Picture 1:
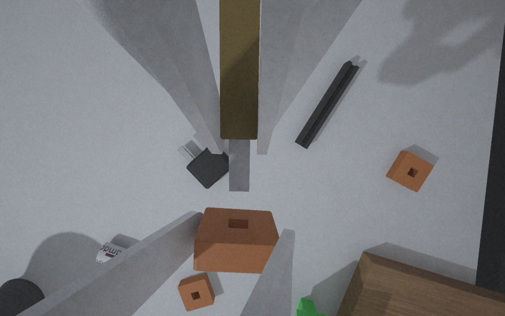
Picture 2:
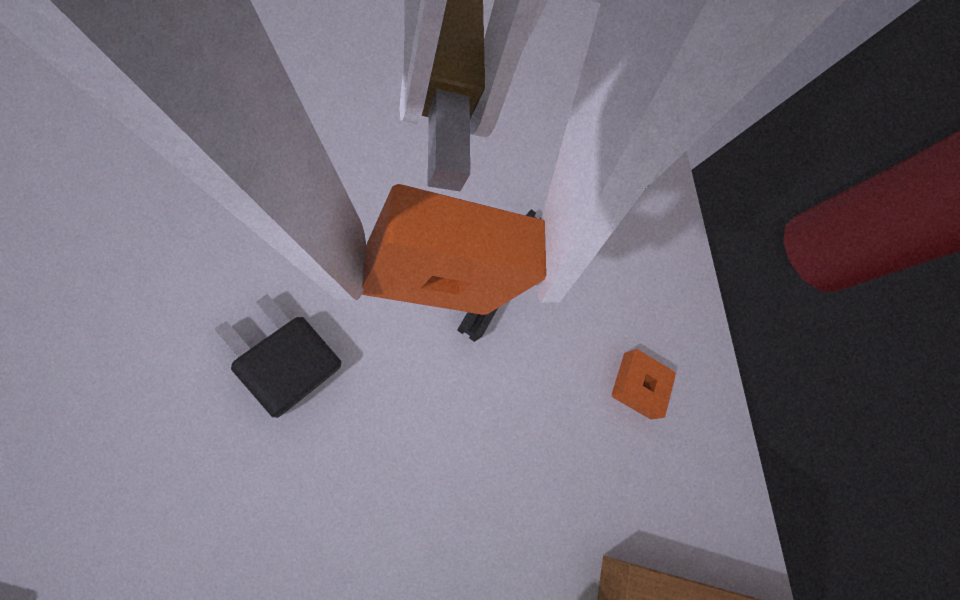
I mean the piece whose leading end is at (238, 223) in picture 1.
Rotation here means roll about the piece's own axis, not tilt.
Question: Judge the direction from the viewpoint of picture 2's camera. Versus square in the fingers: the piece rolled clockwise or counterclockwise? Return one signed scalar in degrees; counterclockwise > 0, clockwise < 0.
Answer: -22
